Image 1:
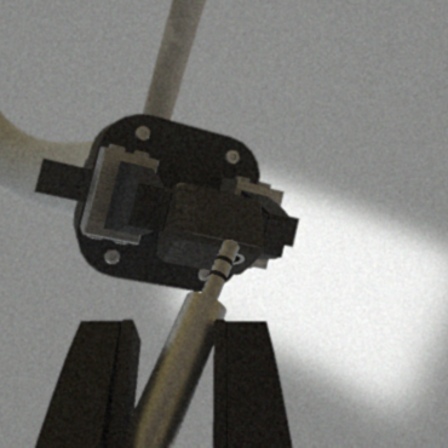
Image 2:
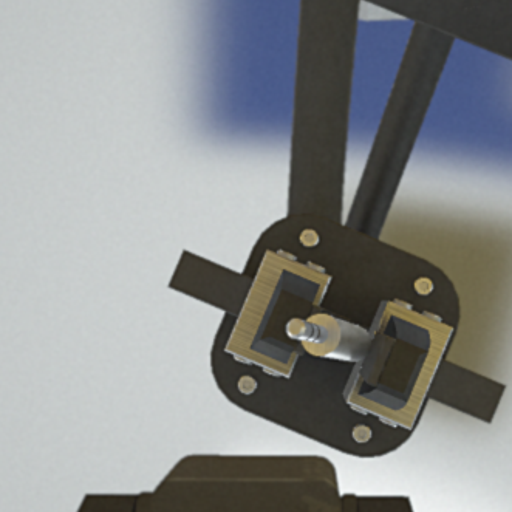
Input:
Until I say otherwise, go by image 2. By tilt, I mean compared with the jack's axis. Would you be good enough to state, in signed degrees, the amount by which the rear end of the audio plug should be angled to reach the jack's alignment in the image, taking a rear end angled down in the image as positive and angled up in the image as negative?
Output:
-7.1°

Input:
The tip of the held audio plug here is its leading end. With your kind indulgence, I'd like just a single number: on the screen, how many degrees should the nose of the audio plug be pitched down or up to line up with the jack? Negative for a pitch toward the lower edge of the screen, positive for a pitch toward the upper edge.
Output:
-7.1°

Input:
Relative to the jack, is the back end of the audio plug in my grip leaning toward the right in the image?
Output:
Yes

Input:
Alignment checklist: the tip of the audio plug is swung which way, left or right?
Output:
left

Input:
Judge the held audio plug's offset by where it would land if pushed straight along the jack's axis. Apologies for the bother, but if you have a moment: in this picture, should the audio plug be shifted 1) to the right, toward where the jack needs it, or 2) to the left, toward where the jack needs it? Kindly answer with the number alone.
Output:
2

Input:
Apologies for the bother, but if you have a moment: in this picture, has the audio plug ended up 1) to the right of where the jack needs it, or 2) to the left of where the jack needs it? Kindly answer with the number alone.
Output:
1

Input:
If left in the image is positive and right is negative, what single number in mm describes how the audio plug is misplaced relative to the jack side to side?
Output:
-11.4 mm

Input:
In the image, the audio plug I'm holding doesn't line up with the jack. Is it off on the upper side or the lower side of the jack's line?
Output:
upper
